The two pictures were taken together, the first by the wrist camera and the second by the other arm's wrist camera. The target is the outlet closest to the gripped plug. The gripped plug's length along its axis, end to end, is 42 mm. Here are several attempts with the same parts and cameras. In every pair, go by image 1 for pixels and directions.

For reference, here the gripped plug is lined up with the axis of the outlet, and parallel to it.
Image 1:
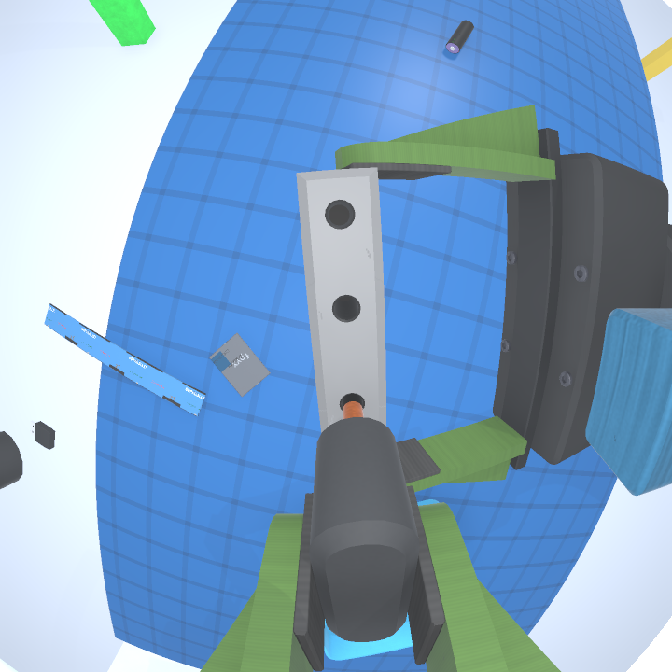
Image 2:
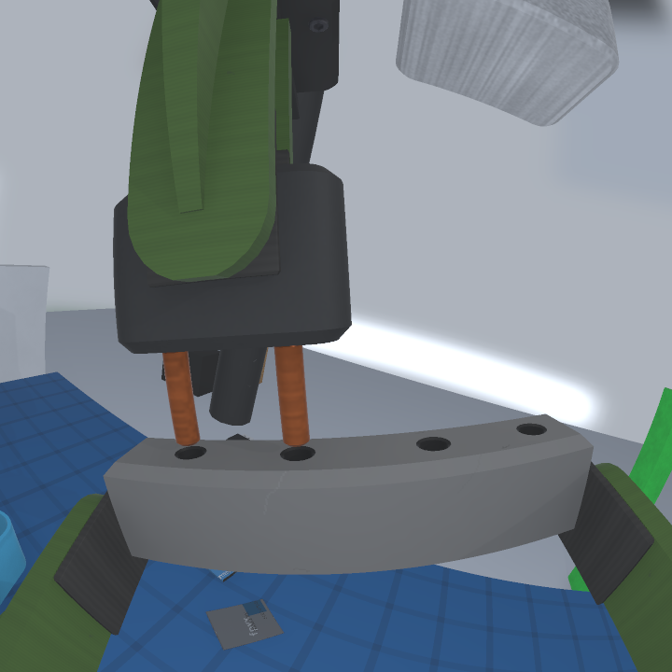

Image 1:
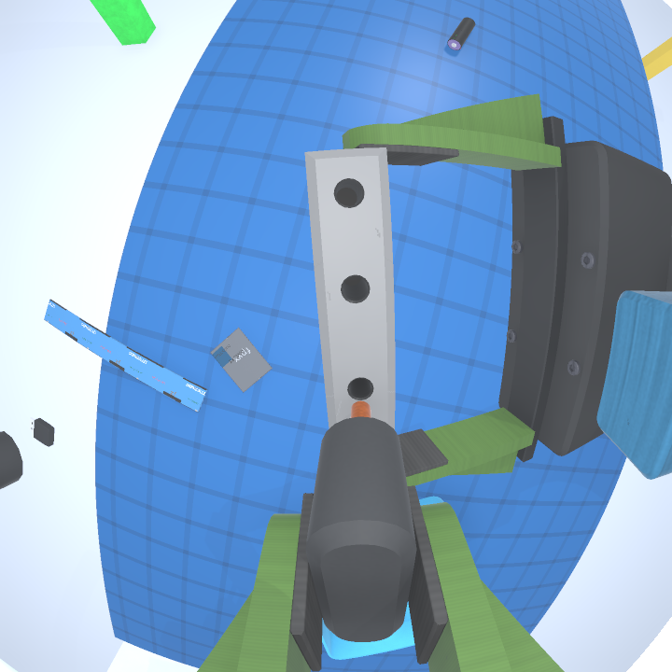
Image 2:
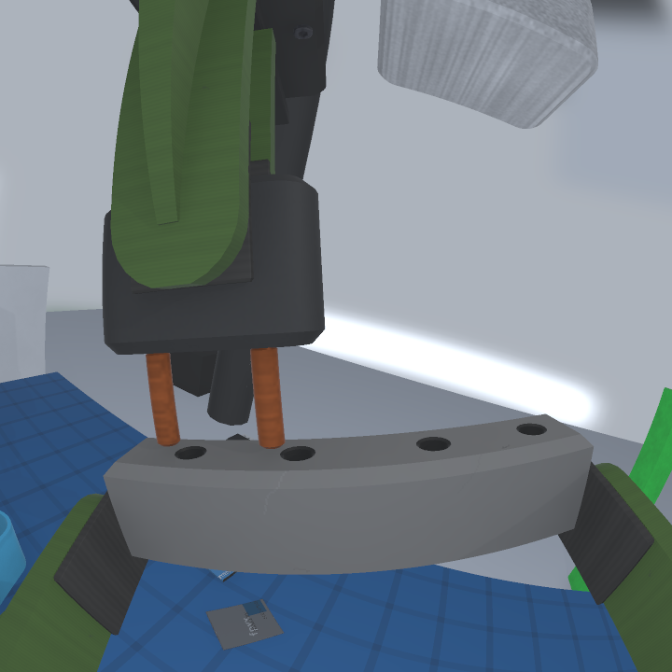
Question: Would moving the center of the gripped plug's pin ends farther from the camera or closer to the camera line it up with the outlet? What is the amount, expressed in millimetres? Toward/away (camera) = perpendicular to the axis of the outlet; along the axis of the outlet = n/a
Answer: 4.1 mm closer
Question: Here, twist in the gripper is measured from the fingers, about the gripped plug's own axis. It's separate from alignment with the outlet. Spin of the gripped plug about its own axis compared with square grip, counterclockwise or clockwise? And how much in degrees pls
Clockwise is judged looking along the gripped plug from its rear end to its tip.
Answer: 0 degrees
